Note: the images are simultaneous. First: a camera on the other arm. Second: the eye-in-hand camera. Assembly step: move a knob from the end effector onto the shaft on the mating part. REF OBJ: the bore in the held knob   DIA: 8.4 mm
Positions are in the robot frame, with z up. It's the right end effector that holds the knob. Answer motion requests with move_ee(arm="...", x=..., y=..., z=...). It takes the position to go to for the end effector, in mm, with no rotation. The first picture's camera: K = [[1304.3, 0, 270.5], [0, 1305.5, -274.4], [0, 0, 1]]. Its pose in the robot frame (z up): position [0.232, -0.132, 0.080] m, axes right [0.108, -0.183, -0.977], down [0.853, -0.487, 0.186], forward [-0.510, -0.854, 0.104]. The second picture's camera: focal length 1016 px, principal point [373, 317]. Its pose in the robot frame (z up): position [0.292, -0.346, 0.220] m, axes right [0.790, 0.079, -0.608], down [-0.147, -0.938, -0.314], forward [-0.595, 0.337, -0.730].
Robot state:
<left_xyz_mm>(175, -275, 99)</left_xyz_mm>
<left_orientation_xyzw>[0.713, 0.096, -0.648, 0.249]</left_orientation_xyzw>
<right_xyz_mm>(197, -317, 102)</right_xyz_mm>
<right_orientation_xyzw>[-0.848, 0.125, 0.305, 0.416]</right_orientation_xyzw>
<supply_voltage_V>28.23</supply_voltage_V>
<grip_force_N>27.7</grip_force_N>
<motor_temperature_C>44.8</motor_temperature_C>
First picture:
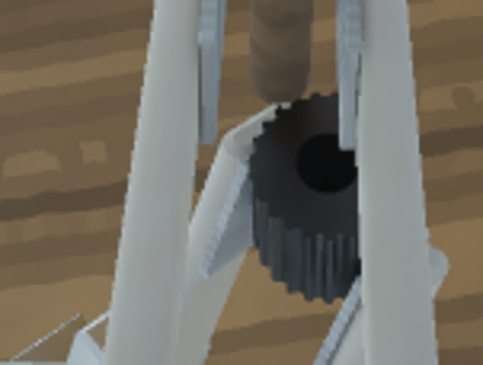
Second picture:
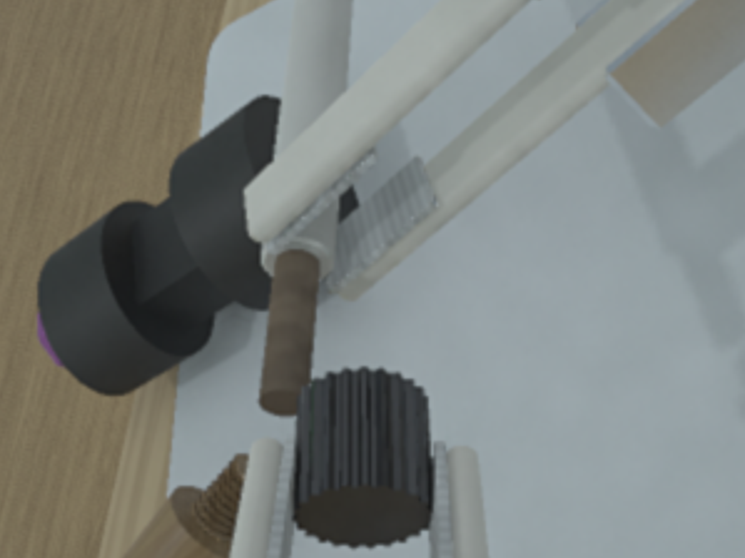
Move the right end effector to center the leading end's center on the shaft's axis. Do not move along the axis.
move_ee(arm="right", x=185, y=-318, z=107)

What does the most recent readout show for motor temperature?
44.8 C
